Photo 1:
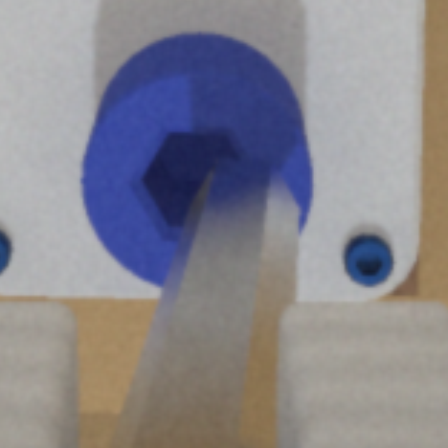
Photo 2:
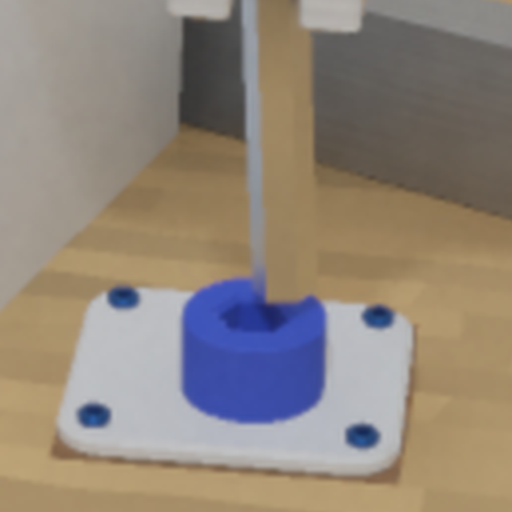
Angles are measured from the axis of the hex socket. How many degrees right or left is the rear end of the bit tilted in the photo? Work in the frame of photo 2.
3.7° left.
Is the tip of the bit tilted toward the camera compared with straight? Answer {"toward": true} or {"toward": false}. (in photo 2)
{"toward": true}
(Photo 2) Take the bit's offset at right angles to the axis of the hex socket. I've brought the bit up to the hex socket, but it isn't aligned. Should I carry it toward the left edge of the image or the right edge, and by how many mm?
The left edge, 4 mm
